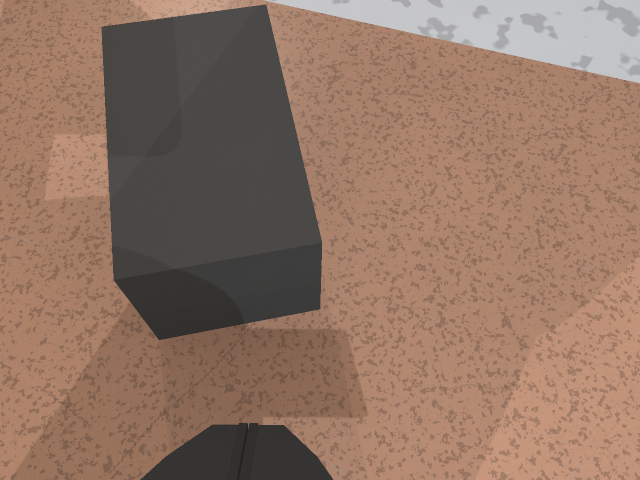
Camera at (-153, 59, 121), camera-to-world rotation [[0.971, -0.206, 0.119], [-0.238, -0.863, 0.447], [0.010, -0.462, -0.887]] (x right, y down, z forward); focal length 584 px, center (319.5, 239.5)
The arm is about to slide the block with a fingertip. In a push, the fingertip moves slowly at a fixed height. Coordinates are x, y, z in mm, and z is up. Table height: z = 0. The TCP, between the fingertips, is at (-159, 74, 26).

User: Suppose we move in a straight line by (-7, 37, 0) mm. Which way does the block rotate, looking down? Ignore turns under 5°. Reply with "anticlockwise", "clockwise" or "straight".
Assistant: clockwise
